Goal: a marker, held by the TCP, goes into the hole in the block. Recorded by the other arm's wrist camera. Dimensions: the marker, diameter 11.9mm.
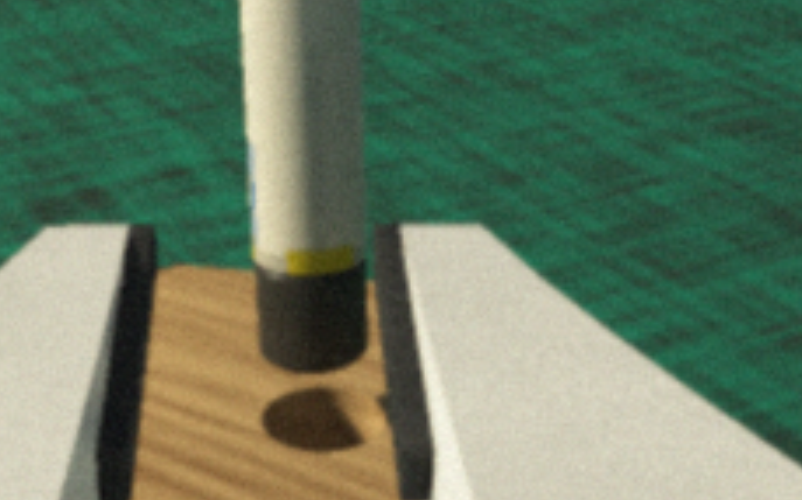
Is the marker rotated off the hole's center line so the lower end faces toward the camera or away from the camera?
toward
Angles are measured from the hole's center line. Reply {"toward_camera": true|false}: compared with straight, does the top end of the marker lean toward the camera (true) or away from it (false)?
{"toward_camera": false}
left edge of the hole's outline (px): (261, 419)
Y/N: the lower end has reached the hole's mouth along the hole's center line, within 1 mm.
no
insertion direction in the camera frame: [0.01, 0.91, 0.41]
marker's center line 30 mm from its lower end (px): (303, 85)
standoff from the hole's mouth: 7.2 mm
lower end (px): (314, 354)
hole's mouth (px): (323, 418)
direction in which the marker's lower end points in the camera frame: [0.03, 0.94, 0.34]
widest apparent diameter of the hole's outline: 124 px
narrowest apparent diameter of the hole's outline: 65 px
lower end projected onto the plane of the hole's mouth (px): (314, 411)
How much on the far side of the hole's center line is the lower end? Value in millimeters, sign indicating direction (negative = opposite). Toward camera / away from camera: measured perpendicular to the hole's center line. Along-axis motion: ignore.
+1.4
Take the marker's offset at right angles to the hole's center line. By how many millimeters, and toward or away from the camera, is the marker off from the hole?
1.4 mm away from the camera.
